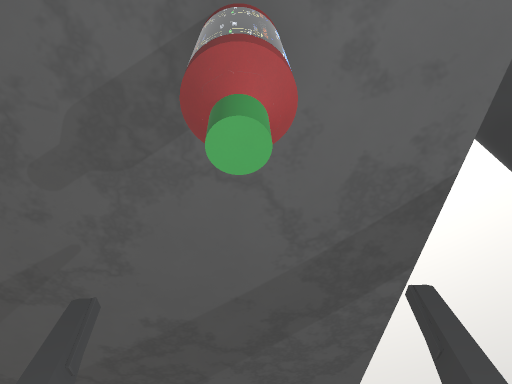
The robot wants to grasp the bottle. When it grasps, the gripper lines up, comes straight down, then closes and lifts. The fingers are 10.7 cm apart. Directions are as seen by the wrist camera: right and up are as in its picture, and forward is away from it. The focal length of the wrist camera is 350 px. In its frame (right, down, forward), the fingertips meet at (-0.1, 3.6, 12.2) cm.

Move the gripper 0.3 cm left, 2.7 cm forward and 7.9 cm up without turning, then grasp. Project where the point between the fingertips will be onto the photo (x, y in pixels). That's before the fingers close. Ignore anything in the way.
(247, 91)

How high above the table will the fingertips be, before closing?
13.4 cm

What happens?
A finger catches its edge, and pushes it aside.
